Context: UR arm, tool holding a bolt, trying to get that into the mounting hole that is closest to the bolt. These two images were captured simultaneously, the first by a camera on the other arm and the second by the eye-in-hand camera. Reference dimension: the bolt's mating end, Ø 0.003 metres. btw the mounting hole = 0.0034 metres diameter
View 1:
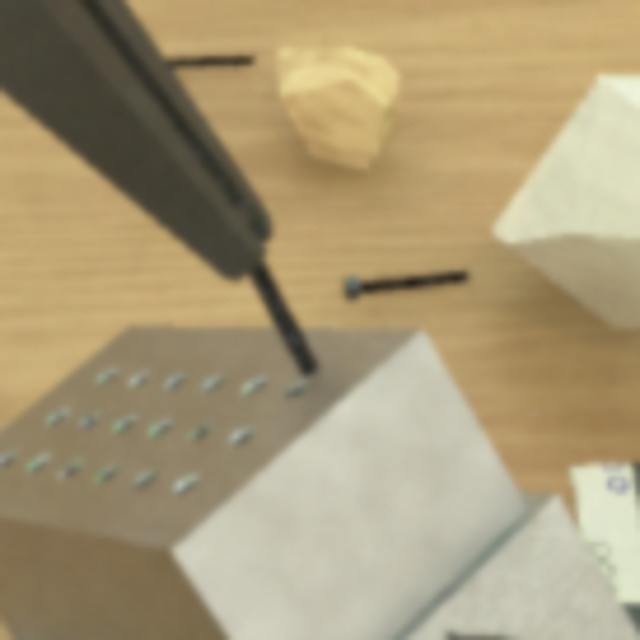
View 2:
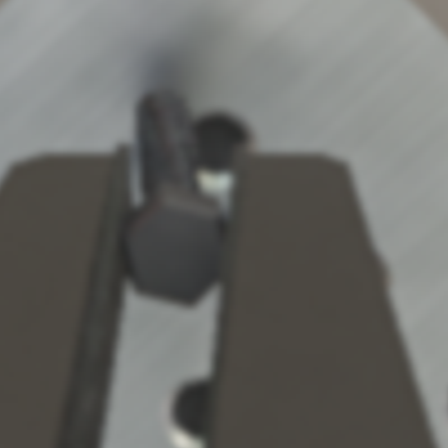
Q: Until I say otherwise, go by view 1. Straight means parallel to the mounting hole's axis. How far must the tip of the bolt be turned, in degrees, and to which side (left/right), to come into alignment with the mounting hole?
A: 3 degrees, right
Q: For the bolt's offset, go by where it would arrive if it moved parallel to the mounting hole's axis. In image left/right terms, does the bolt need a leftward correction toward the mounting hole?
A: Yes
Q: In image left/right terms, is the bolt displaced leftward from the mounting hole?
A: No
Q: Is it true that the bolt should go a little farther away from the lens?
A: No
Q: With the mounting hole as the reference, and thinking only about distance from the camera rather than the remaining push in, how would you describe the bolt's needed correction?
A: Closer to the camera
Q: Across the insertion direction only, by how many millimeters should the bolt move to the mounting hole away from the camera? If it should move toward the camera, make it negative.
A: -2 mm
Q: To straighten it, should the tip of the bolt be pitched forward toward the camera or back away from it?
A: The tip should be pitched forward toward the camera.
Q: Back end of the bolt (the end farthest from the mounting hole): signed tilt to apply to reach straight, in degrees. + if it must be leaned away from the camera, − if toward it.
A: 6°
